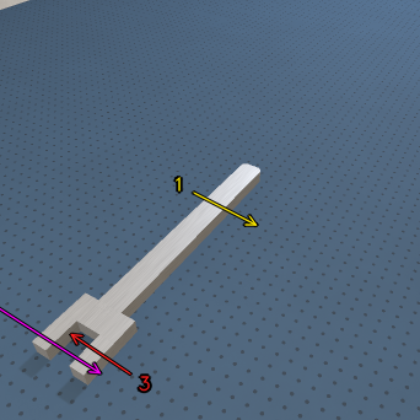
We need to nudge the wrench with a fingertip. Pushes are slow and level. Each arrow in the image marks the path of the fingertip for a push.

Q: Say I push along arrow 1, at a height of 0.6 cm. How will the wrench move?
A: It slides, and turns clockwise by about 25° (seen from above).
